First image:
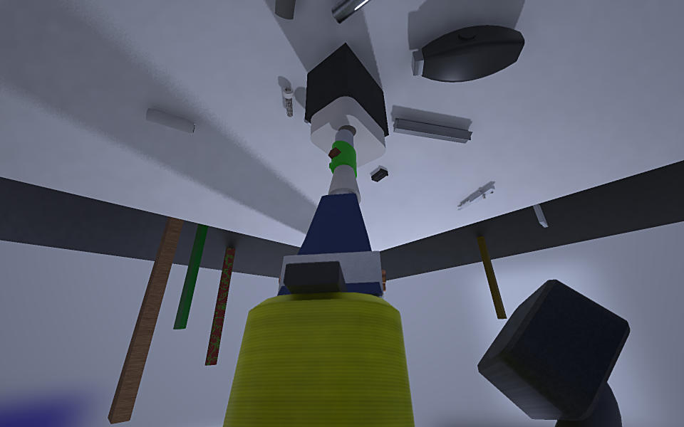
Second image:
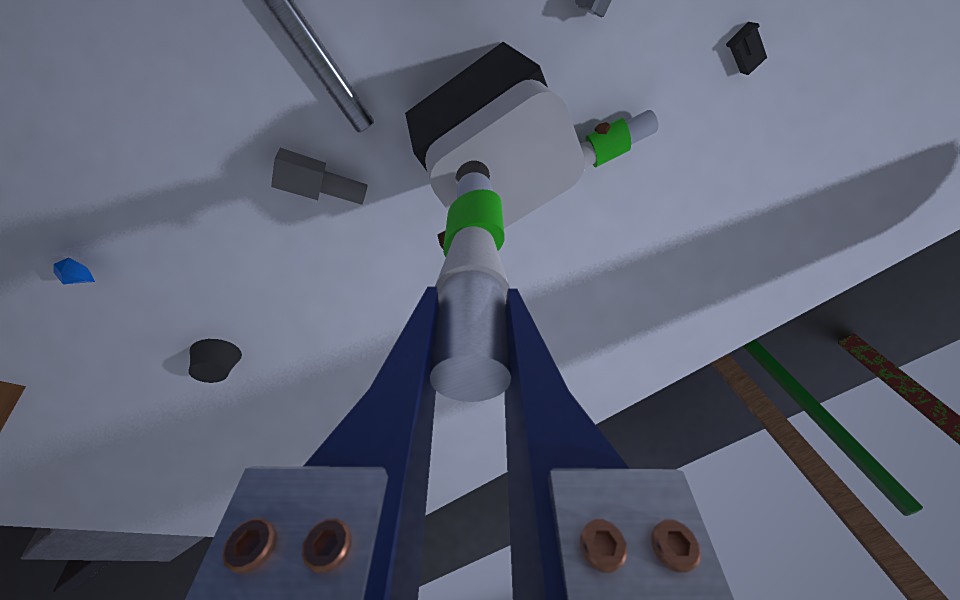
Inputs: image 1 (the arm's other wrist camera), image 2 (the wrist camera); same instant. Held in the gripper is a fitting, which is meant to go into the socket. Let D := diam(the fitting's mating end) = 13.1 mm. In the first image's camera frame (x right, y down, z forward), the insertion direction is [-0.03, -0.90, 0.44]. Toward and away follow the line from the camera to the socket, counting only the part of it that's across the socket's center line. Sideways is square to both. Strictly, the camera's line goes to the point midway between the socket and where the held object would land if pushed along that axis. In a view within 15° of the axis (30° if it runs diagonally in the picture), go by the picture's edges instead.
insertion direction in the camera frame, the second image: [-0.22, -0.67, 0.71]
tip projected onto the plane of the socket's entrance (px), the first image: (344, 132)
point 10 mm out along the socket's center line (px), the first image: (347, 142)
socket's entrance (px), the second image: (472, 177)

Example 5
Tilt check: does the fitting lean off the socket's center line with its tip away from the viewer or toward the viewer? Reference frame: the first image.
away

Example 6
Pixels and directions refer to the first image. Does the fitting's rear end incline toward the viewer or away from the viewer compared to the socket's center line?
toward
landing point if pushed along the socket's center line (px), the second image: (472, 183)
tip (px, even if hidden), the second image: (474, 188)
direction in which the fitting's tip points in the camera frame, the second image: [-0.01, -0.68, 0.73]
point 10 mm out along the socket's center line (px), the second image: (478, 189)
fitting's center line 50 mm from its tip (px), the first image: (344, 187)
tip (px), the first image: (344, 136)
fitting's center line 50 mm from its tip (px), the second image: (472, 272)
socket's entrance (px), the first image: (347, 131)

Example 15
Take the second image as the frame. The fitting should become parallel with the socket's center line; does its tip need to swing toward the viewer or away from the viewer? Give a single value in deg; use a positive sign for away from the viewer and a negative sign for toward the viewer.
-5

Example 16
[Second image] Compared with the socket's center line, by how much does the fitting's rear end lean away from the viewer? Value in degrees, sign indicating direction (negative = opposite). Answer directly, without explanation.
-5
